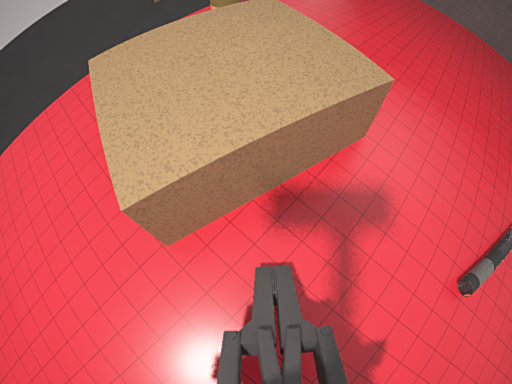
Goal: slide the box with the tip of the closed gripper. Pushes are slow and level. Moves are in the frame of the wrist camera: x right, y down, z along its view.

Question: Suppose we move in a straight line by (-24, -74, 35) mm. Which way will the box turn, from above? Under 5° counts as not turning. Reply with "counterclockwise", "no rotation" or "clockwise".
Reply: no rotation

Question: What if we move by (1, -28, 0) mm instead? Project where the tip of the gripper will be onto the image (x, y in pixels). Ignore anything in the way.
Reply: (275, 228)

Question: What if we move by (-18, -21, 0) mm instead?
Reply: (241, 239)

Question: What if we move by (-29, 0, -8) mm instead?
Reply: (222, 277)
